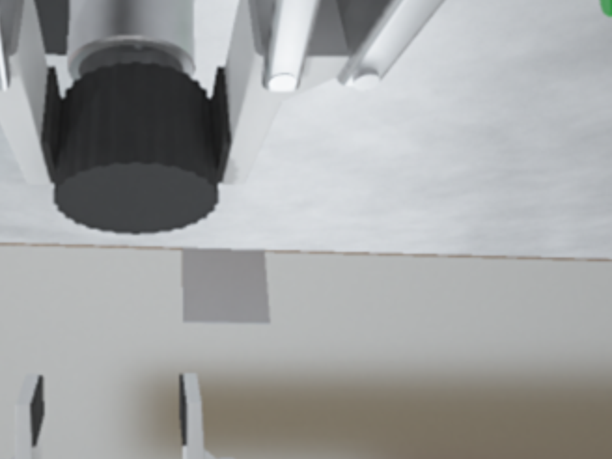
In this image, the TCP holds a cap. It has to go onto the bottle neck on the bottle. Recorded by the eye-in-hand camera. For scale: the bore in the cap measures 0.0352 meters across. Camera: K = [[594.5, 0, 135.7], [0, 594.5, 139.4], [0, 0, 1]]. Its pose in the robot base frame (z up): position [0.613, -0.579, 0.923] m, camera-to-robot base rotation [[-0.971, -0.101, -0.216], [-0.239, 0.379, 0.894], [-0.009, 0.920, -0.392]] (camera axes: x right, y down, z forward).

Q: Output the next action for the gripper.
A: Swing the cap's rear end 9 deg further from the camera, pivoting on its leading end. Shift the cap 0.001 m to the left and 0.002 m nearer to the camera. Then guide it straight on.

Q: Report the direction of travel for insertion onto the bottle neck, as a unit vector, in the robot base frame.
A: [0.00, 0.00, -1.00]

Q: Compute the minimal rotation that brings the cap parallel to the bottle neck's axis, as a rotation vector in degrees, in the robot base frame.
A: [-8, -2, 0]
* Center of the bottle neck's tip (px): (131, 73)
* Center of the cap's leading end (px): (136, 109)
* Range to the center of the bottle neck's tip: 15.9 cm
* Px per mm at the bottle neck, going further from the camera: 1.9
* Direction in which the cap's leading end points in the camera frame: [0.00, -0.85, 0.52]
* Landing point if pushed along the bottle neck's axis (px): (136, 77)
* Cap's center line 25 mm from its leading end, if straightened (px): (135, 201)
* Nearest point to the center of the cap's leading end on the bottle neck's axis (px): (130, 105)
